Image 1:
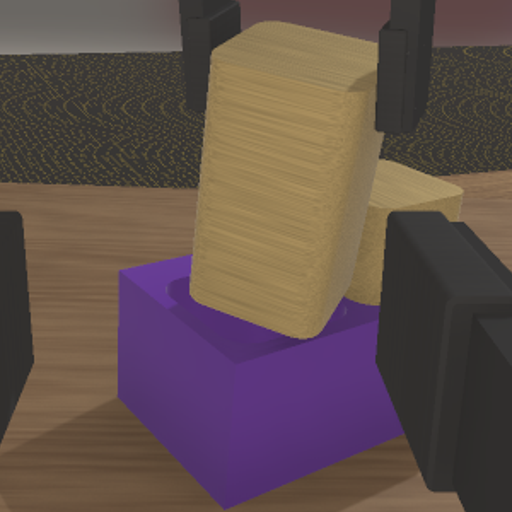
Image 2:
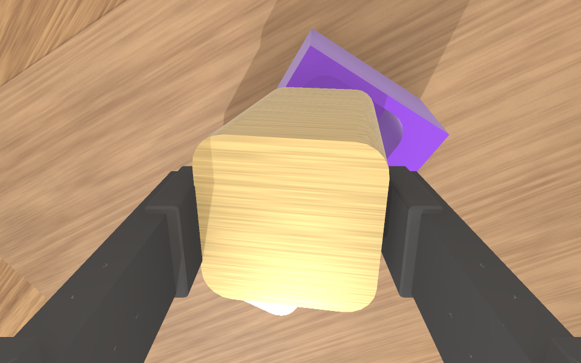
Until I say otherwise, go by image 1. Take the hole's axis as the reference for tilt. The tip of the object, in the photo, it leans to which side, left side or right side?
left
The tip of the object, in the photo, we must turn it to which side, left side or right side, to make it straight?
right
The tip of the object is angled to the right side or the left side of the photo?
It is angled to the left side.
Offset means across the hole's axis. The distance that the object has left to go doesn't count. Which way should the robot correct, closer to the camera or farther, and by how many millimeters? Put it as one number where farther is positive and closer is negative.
+7 mm
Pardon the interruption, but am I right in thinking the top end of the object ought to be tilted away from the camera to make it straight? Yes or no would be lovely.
Yes
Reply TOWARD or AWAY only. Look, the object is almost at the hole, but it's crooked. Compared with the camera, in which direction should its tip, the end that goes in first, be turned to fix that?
TOWARD
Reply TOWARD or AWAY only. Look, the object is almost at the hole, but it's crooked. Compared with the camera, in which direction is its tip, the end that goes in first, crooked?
AWAY
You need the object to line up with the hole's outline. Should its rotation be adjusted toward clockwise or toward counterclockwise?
It should be adjusted toward clockwise.
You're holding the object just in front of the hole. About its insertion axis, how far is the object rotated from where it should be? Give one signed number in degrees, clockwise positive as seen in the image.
-30.8°
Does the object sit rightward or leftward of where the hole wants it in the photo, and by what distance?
Rightward, 5 mm
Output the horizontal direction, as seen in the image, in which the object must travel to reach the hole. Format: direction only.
left
